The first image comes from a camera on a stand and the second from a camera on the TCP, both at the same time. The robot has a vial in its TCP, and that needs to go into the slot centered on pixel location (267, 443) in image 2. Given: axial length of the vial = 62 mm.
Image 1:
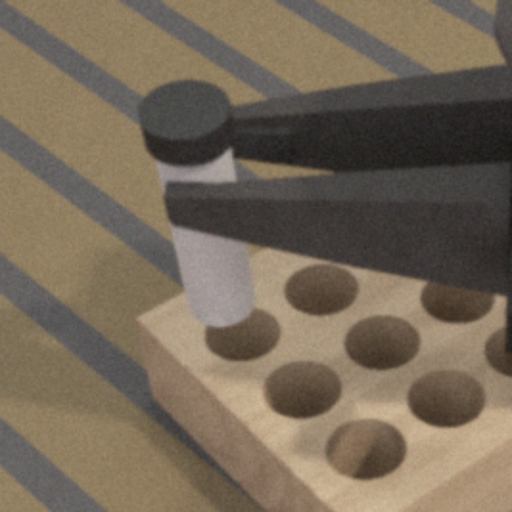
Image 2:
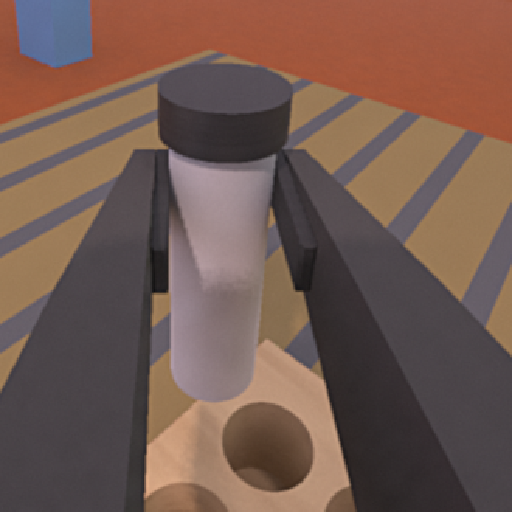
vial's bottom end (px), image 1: (222,304)
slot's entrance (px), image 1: (242,333)
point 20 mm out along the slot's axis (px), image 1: (234,280)
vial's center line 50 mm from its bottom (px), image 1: (192,152)
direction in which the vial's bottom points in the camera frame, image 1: [0.00, 0.59, 0.81]
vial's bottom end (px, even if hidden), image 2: (212,368)
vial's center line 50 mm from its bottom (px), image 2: (221,156)
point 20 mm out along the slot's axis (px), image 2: (278,386)
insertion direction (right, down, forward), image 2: [-0.06, 0.88, 0.47]
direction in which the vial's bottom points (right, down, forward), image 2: [-0.02, 0.89, 0.46]
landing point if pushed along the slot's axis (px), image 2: (205,442)
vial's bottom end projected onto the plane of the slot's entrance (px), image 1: (233,371)
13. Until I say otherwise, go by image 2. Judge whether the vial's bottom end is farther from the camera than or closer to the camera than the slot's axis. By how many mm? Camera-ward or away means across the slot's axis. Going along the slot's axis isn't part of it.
closer, 3 mm
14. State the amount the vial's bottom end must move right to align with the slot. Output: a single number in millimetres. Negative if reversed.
14
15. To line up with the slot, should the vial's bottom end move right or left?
right
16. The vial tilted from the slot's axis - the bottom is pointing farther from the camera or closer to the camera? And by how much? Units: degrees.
0°
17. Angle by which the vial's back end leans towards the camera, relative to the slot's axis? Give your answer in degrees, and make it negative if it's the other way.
0
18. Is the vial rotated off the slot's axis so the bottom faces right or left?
right
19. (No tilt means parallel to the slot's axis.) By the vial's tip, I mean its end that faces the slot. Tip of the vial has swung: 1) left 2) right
2
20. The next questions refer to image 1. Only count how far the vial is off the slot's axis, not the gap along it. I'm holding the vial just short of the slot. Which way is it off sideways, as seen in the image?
Left.
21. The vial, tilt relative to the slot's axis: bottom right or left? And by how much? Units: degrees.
right, 1°
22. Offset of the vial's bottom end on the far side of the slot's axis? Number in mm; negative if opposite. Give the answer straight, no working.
-14
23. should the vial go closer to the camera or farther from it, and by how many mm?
farther from the camera, 14 mm
